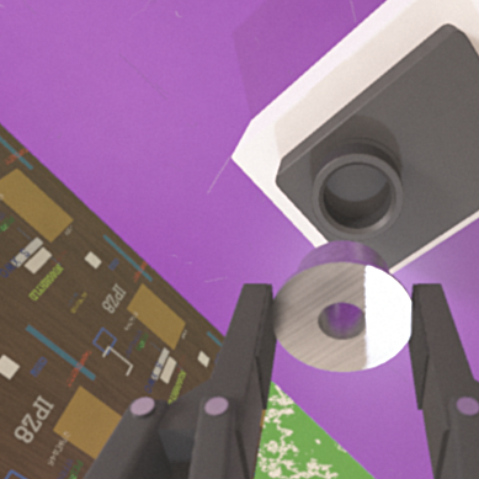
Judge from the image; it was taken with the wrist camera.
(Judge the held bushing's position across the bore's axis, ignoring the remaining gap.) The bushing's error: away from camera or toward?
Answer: Toward the camera.
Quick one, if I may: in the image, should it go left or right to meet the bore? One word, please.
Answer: right
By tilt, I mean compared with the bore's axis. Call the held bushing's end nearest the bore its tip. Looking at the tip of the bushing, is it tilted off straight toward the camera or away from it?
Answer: Toward
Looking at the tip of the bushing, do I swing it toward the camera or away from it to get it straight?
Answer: Away
